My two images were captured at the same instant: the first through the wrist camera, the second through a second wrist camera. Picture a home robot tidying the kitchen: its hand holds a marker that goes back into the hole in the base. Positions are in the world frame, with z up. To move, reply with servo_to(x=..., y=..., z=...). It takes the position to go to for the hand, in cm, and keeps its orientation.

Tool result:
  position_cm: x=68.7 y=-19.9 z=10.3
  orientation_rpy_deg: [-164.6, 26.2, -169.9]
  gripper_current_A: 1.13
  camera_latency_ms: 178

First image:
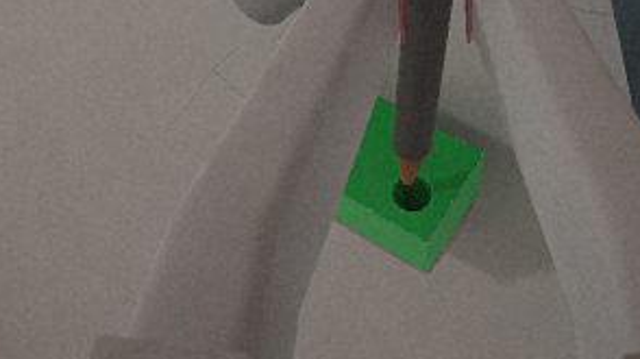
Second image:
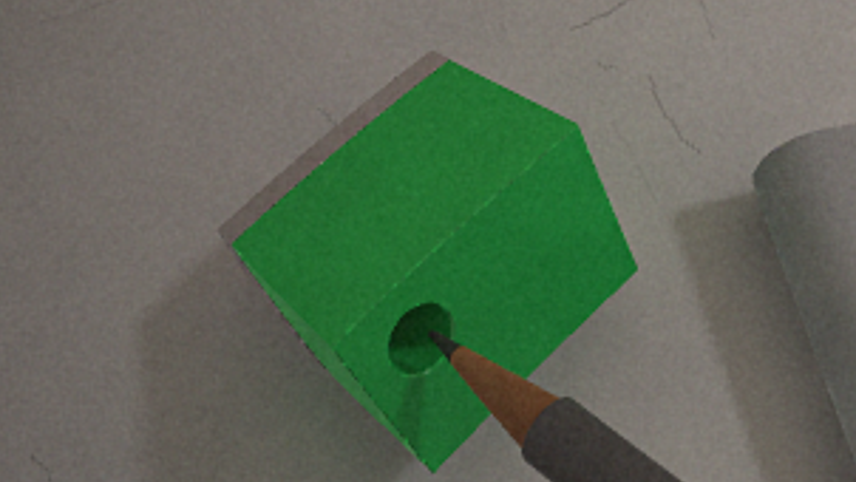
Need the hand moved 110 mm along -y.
servo_to(x=68.7, y=-30.9, z=10.3)
